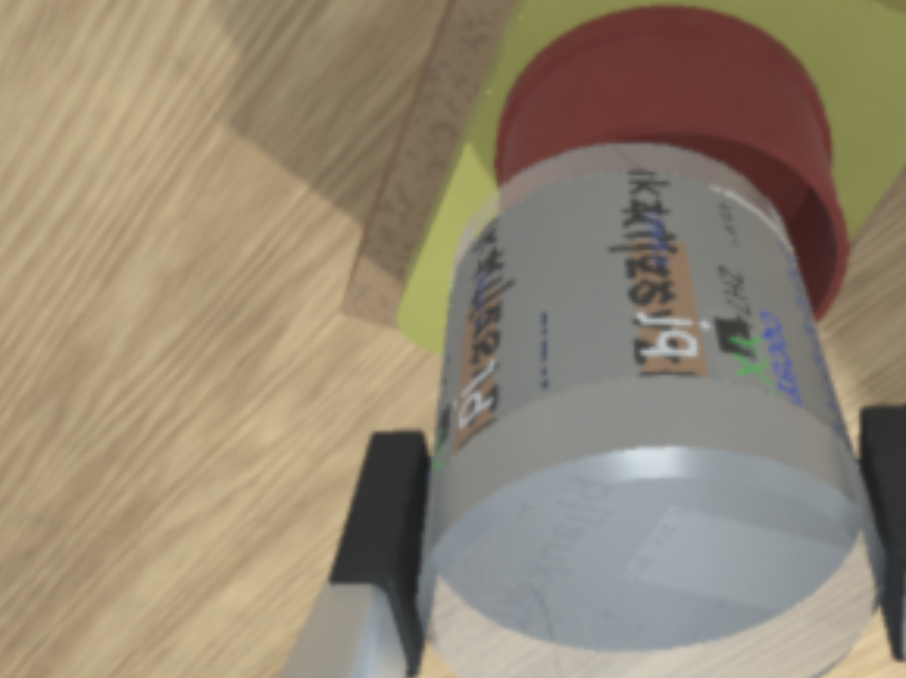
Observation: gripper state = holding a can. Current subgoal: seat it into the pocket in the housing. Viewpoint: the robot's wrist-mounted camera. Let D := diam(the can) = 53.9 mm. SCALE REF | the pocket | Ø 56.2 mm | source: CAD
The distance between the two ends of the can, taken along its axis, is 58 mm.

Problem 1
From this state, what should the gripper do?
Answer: Tilt the can's back end 3° to the left, pivoting on its leading end. Shift the can 8.0 mm to the right and 6.0 mm further from the camera. Then slide it straight in.
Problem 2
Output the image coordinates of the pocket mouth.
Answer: (670, 266)
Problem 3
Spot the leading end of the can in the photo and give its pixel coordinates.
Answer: (621, 274)
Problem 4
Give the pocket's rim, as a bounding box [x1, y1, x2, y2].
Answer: [504, 132, 836, 377]
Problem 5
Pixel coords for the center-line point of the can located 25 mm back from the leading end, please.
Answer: (633, 394)
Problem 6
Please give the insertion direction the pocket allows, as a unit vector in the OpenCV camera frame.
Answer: [0.01, -0.58, 0.82]
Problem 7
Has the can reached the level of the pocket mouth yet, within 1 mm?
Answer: No
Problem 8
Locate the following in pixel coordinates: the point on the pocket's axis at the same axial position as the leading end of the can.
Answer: (672, 299)
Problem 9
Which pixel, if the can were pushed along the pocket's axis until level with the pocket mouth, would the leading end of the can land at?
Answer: (621, 241)
